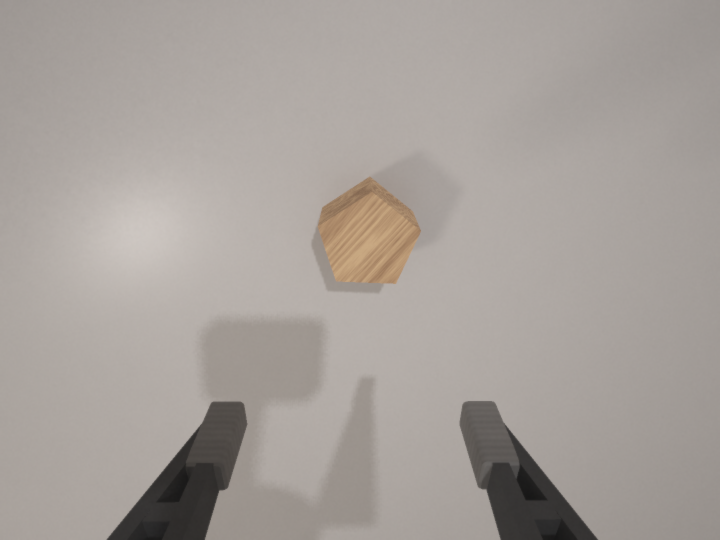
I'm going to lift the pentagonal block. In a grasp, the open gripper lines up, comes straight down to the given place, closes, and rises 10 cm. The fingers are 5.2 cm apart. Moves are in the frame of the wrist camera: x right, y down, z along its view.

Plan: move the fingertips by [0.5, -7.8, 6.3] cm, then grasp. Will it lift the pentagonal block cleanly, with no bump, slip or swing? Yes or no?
No
